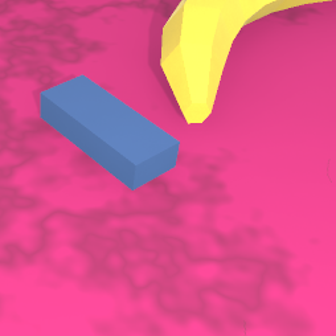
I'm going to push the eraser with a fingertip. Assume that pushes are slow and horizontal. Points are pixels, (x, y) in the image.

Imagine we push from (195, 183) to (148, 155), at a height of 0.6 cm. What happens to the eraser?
It slides along with almost no turn.
